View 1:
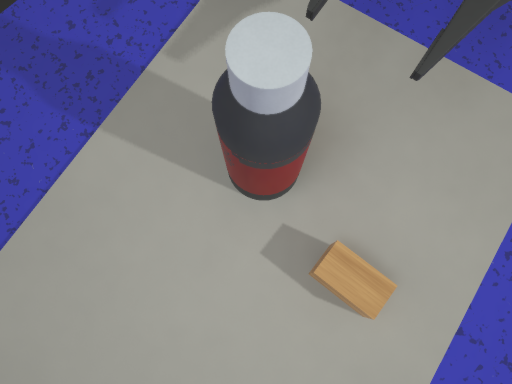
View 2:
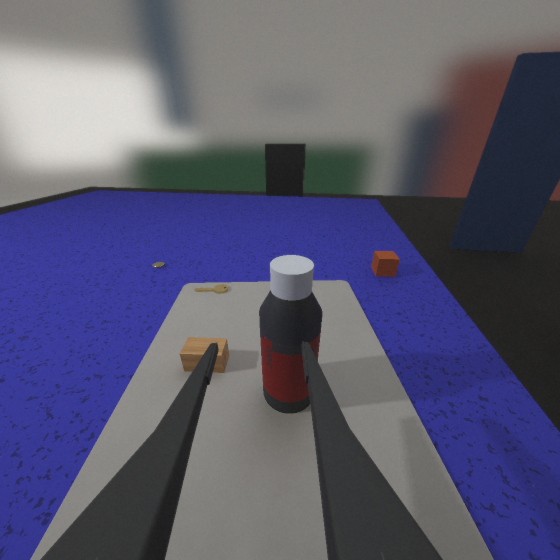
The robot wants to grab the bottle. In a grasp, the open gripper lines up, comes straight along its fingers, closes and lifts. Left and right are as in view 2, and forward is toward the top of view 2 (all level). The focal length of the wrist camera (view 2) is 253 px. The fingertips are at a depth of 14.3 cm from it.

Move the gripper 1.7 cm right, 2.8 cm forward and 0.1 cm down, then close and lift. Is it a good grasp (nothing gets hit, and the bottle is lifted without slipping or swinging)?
No

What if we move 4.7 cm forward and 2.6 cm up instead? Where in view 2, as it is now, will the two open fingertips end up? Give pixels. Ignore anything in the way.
(228, 266) and (298, 266)

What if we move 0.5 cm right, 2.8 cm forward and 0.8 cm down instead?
(235, 325) and (305, 324)

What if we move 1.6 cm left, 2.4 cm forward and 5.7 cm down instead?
(213, 377) and (275, 377)

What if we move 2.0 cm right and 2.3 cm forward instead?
(256, 319) and (329, 318)

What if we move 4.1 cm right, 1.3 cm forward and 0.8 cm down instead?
(289, 339) and (364, 339)

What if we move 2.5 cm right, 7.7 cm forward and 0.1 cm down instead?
(268, 278) and (325, 278)

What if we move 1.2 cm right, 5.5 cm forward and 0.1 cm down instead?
(250, 294) and (312, 293)

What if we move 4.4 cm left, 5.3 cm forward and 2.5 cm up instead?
(165, 264) and (233, 264)
